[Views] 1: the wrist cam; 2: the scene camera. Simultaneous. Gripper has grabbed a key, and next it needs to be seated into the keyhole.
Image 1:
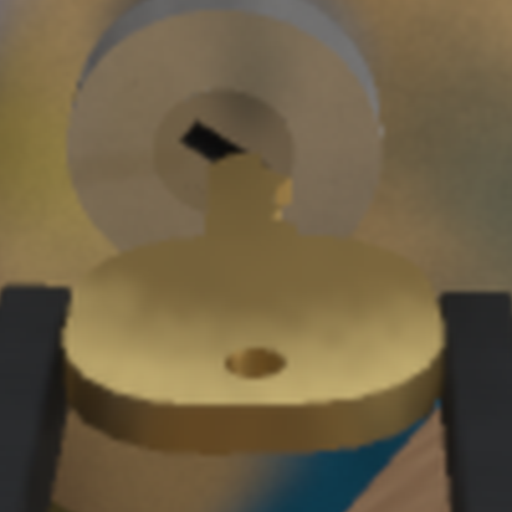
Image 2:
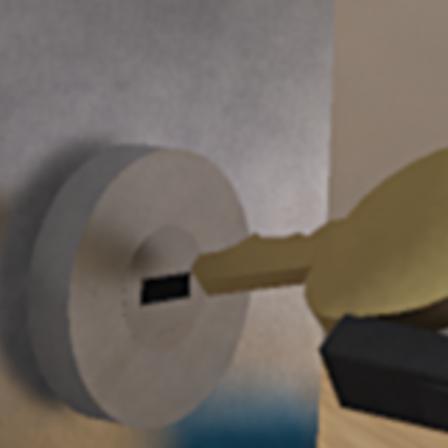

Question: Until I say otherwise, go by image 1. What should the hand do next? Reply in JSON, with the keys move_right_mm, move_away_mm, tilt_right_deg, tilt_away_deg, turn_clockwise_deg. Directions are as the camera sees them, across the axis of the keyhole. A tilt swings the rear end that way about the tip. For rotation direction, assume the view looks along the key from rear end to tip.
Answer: {"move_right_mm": -2.5, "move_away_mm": 1.3, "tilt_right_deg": -2, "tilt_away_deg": 14, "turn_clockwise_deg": 36}
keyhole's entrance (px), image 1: (223, 152)
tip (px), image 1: (249, 163)
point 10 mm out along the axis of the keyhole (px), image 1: (217, 218)
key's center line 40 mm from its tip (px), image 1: (255, 383)
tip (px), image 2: (200, 268)
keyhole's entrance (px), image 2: (165, 288)
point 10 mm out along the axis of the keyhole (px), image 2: (240, 300)
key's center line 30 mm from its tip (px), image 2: (418, 238)
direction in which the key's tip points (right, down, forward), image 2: [-0.74, 0.14, 0.66]
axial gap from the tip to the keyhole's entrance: 3 mm
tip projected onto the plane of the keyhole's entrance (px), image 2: (175, 264)
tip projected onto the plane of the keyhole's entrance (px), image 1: (250, 142)

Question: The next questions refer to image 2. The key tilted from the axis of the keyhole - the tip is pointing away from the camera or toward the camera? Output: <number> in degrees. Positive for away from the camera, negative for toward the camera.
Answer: 8

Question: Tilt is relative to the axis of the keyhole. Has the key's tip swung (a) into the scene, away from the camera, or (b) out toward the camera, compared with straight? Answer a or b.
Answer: a
